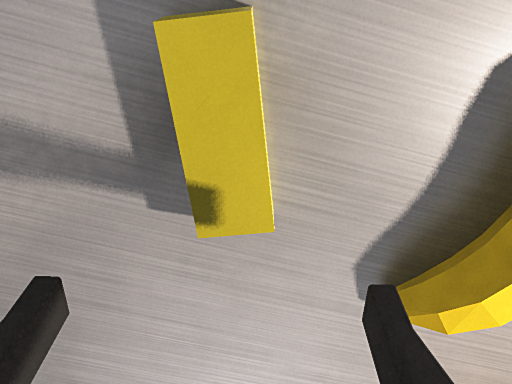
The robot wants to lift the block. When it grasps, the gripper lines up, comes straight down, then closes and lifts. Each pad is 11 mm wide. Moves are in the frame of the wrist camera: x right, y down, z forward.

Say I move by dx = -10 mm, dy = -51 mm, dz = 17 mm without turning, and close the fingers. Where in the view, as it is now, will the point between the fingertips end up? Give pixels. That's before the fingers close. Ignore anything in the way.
(187, 122)

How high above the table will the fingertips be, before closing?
9 mm

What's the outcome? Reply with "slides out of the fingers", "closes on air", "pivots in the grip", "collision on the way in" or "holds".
holds

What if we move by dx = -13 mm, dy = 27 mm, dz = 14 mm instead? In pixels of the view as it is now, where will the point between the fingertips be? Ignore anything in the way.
(176, 377)

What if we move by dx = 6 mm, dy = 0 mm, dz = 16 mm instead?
(240, 286)
